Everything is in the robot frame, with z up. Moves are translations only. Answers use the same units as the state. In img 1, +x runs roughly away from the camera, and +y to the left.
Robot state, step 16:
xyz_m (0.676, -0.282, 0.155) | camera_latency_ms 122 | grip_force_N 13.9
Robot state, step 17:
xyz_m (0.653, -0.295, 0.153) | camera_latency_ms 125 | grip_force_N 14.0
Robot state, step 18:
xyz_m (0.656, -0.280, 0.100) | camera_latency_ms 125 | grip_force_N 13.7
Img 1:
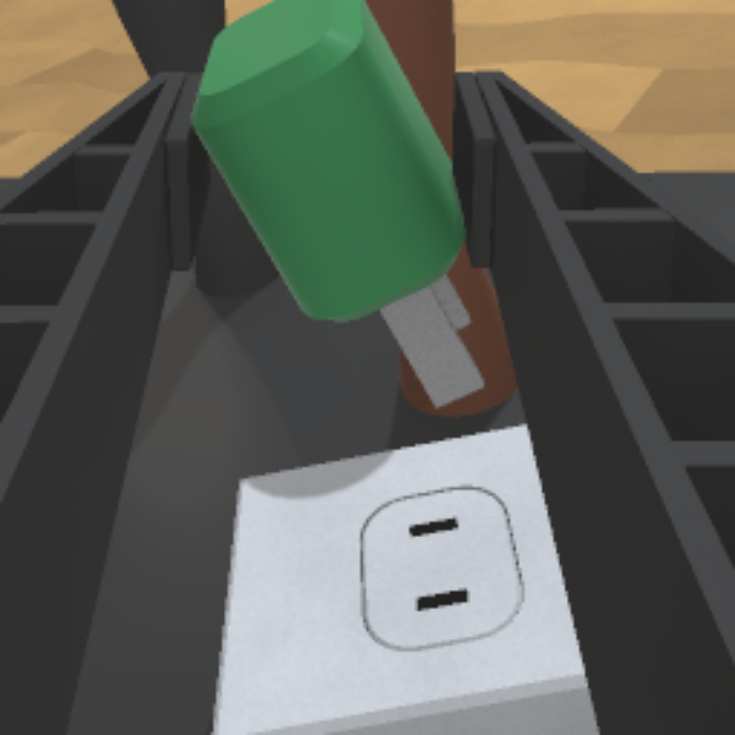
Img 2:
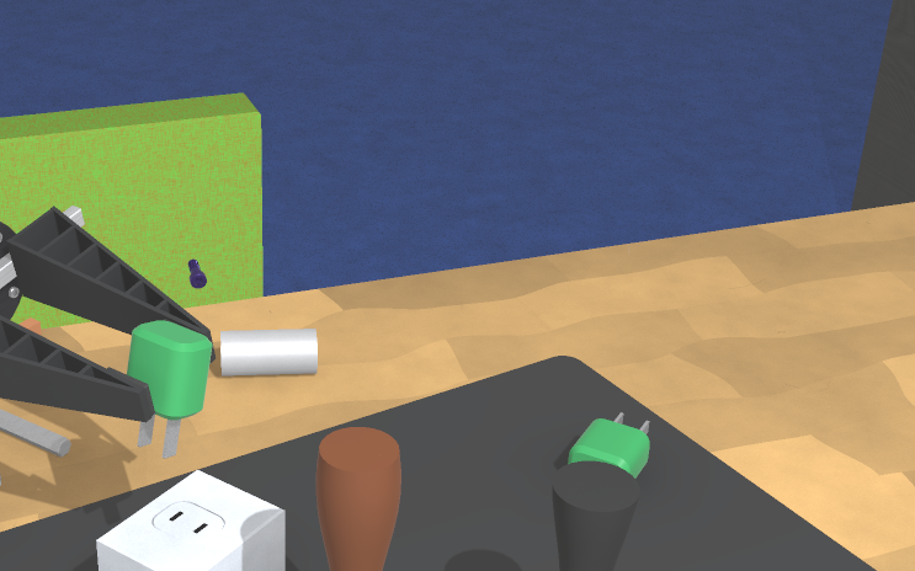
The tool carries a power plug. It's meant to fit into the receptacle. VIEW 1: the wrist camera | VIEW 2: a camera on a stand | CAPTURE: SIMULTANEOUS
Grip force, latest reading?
13.7 N
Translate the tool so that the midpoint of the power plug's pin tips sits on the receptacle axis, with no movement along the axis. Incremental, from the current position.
(0.007, 0.008, 0.000)
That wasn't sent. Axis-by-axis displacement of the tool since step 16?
(-0.020, 0.002, -0.055)
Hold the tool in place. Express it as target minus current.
(0.000, 0.000, 0.000)
